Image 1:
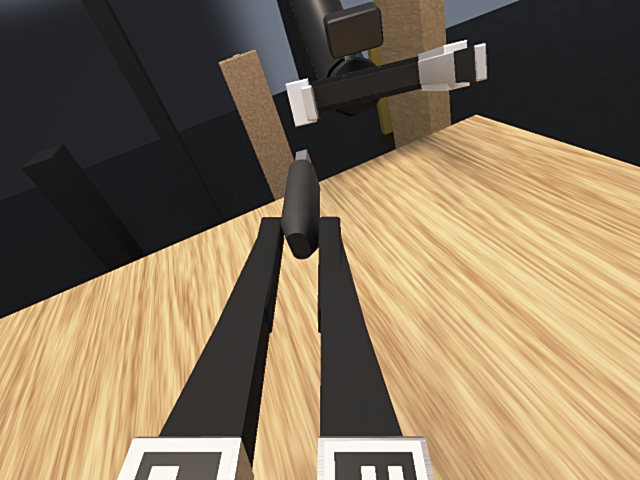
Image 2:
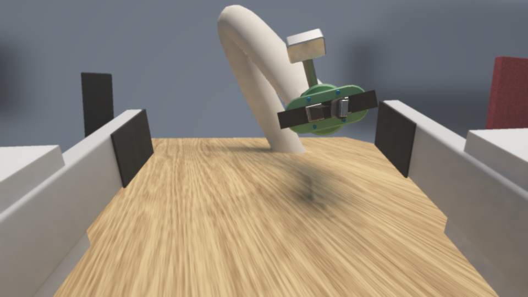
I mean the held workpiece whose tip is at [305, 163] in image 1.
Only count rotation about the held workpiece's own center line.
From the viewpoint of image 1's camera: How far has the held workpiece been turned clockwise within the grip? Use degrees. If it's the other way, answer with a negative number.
-15.7
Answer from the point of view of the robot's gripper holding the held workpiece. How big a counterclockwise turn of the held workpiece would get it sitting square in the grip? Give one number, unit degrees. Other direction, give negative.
-15.7
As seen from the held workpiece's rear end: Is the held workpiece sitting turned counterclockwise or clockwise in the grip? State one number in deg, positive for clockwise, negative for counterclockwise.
-15.7
